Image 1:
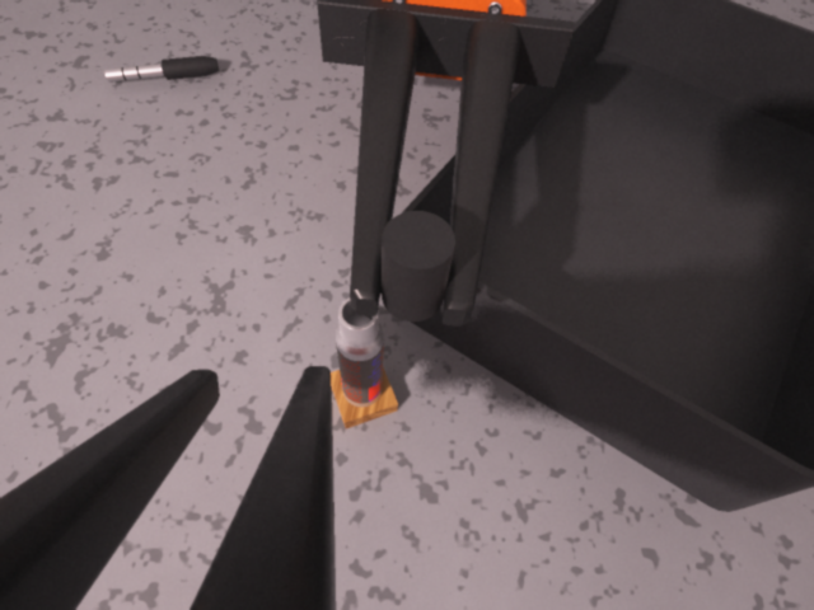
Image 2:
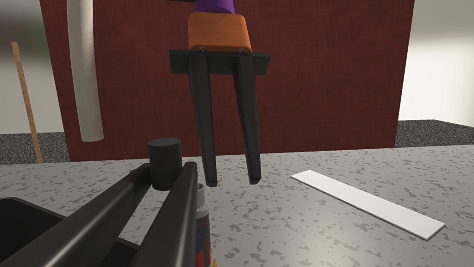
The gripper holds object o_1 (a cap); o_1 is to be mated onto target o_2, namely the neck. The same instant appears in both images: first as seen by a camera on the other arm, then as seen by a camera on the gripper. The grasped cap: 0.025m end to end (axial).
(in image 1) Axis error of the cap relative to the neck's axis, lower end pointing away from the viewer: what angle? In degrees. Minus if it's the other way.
0.0

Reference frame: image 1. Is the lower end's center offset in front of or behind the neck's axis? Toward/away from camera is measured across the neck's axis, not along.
Behind

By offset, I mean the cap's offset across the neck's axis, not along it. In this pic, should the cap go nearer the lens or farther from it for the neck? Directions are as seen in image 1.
Nearer
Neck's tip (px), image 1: (358, 312)
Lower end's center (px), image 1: (412, 295)
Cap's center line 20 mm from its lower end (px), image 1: (417, 251)
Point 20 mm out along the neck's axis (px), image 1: (355, 271)
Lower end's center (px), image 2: (168, 184)
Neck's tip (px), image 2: (195, 186)
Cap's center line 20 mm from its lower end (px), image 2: (165, 150)
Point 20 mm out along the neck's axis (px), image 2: (193, 154)
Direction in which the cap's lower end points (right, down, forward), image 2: [0.02, 0.97, 0.23]
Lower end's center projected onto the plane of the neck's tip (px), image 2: (168, 191)
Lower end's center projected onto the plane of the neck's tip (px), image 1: (411, 303)
